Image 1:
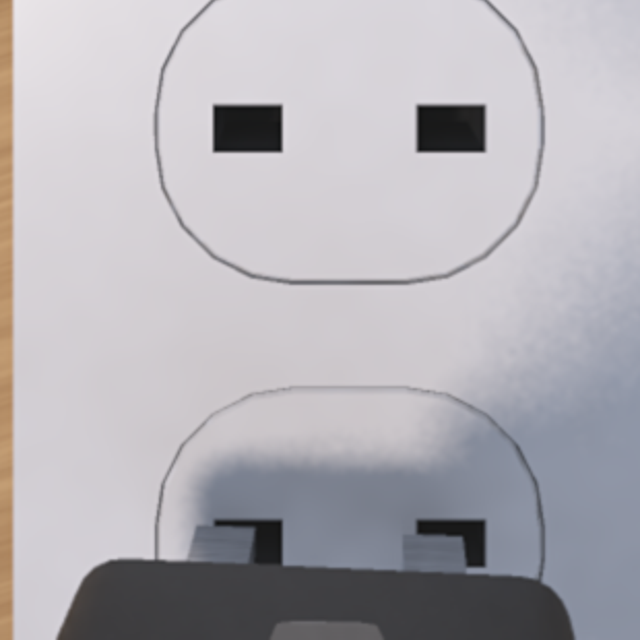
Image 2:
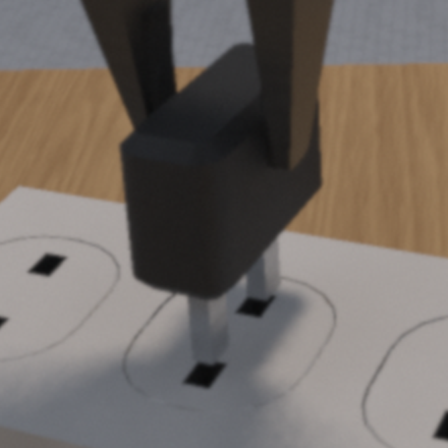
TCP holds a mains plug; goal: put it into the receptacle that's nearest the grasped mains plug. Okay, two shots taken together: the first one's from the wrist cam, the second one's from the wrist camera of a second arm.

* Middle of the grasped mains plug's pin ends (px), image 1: (328, 547)
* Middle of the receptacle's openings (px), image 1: (349, 543)
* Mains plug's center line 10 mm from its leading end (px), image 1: (324, 603)
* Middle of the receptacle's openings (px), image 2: (231, 337)
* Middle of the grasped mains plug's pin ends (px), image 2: (238, 322)
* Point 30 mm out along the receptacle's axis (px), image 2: (217, 193)
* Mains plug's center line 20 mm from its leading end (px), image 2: (231, 225)
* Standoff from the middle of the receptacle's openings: 2 mm
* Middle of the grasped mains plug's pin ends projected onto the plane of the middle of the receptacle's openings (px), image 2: (239, 331)
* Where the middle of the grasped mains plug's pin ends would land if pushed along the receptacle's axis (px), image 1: (328, 537)

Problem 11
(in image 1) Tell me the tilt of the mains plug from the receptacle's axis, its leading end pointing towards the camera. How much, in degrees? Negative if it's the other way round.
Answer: 0

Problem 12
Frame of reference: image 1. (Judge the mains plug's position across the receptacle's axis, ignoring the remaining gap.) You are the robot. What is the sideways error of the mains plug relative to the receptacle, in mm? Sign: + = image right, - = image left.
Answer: -2 mm

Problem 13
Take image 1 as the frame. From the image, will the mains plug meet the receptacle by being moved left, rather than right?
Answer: No

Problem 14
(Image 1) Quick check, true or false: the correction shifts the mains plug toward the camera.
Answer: False

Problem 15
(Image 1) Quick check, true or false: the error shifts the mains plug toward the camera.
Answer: True

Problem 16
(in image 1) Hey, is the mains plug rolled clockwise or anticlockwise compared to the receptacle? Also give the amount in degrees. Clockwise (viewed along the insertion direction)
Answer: 1 deg clockwise

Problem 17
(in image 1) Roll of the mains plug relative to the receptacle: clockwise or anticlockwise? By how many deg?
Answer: 1 deg clockwise

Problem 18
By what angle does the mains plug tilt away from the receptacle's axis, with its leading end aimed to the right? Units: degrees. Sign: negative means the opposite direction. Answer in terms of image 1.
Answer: 2

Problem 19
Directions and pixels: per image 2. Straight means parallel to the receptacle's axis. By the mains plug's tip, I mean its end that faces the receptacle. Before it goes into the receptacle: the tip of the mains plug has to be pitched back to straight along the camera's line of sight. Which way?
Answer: Away from the lens

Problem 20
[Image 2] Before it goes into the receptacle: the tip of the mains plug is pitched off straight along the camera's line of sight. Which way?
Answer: Toward the lens

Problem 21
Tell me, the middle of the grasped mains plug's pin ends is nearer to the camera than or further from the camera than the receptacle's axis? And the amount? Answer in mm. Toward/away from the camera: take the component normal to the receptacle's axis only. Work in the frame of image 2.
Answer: 2 mm further

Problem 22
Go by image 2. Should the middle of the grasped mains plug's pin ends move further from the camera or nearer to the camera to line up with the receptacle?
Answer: Nearer
